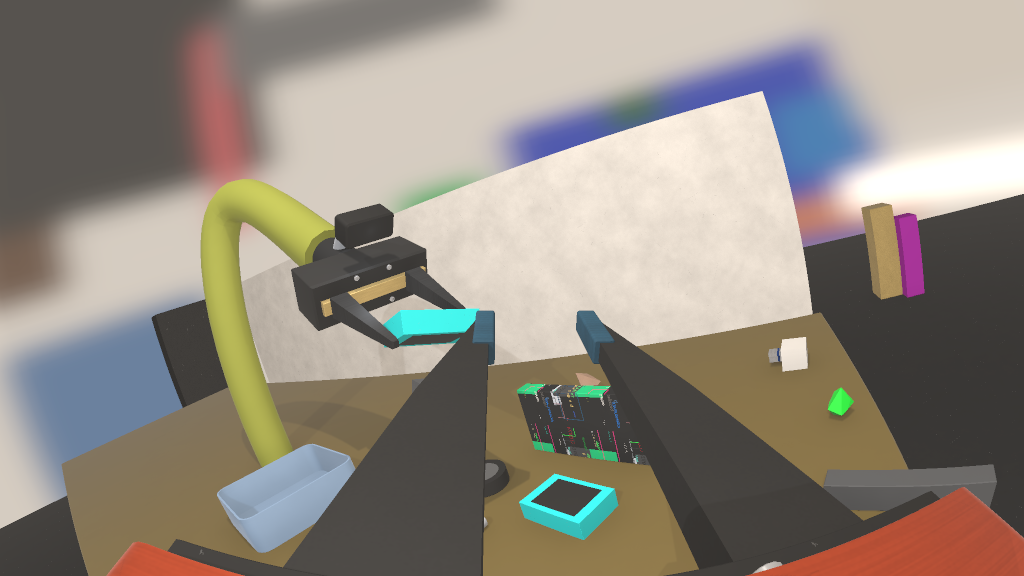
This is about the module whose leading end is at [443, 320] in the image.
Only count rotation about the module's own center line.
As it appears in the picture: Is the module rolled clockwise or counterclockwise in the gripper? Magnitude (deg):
19° clockwise
